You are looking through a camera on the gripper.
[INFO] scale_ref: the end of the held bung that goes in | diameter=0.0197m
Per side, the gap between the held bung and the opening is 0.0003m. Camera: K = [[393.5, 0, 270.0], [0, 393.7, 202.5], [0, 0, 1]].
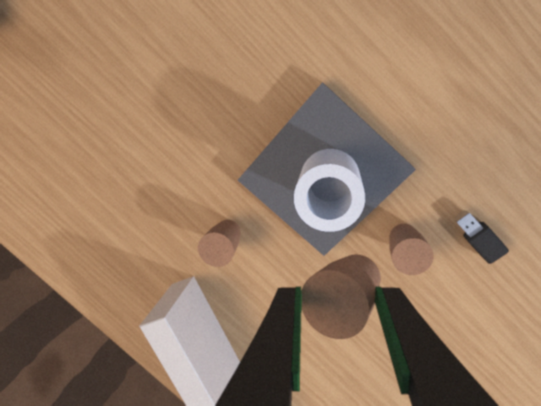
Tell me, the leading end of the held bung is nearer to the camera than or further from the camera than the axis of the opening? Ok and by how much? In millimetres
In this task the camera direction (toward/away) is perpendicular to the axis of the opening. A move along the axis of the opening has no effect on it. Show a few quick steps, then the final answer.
Leading end at (358, 275), opening at (329, 198)
Gap along the axis ≈ 42.9 mm
Pushed straight in, it lands at (352, 231)
Its miss has a component of 33.7 px further from the camera
Scale that way ≈ 2.08 px/mm
Offset = 33.7 / 2.08 = 16.2 mm
=> 16.2 mm further
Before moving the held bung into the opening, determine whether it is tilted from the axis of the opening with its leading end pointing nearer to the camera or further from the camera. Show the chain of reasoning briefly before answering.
Leading end at (358, 275)
20 mm back along its center line: (341, 295)
If it were straight, that would be at (361, 306)
The difference has a component of 9.6 px nearer to the camera
At about 2.85 px/mm, that's 9.6 / 2.85 = 3.4 mm
Its tail end leans asin(3.4 / 20) = 10° that way, so its leading end points further from the camera
=> further
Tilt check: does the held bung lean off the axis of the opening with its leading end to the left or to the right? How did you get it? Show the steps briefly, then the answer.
Leading end at (358, 275)
20 mm back along its center line: (341, 295)
If it were straight, that would be at (361, 306)
The difference has a component of 19.6 px to the left
At about 3.3 px/mm, that's 19.6 / 3.3 = 5.9 mm
Its tail end leans asin(5.9 / 20) = 17° that way, so its leading end points to the right
=> right
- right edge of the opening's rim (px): (351, 197)
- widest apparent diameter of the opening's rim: 45 px
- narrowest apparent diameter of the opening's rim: 43 px
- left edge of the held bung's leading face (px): (336, 274)
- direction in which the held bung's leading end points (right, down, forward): [0.45, -0.14, 0.88]
